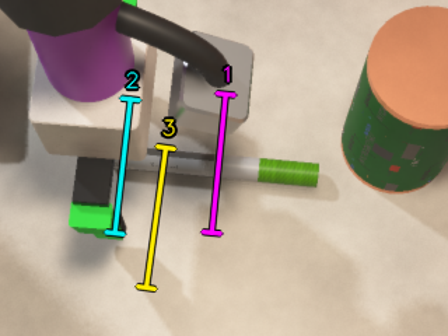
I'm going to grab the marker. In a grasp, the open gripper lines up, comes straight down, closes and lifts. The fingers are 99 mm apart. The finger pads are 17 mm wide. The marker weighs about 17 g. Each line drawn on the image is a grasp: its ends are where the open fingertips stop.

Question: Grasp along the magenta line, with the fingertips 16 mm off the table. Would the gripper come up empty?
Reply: Yes
